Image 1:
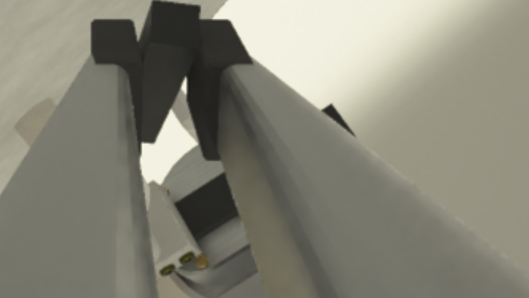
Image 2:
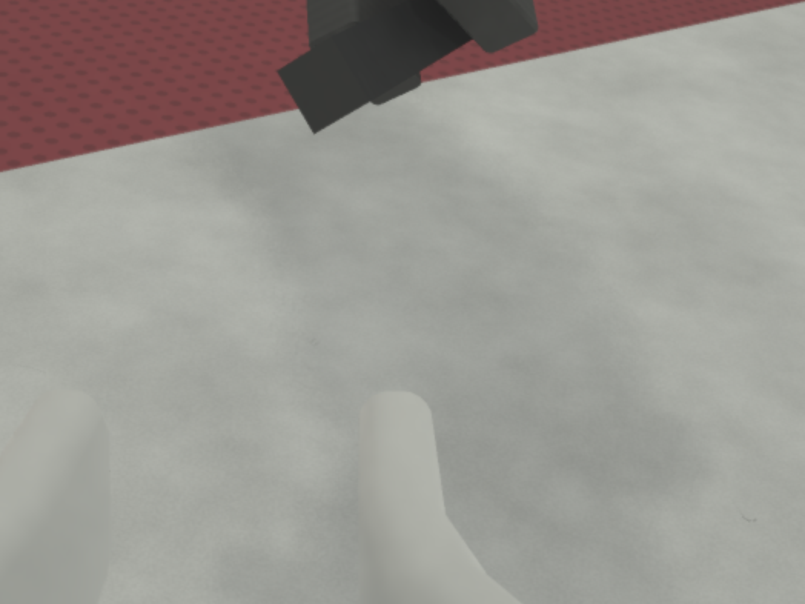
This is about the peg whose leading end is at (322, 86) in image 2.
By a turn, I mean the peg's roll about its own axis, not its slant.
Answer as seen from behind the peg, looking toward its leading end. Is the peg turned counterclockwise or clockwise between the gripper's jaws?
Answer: clockwise
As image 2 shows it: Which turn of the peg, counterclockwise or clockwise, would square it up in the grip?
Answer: clockwise
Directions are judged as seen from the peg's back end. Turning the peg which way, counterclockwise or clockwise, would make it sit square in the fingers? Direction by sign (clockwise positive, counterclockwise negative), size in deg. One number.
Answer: -5
